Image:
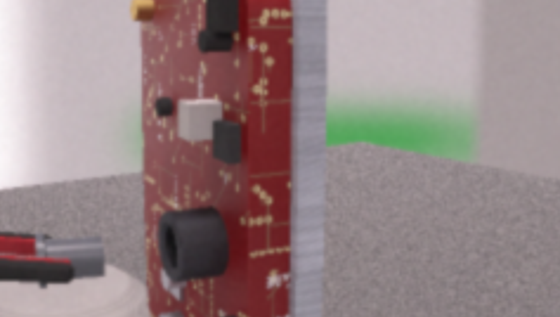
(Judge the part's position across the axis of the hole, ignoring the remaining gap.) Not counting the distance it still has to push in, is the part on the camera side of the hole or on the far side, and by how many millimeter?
On the far side, 9 mm.

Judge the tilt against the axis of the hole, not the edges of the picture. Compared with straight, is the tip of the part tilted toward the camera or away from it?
The tip is tilted 7.1° toward the camera.

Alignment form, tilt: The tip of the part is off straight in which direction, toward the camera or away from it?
The tip is off straight by 7.1° toward the camera.
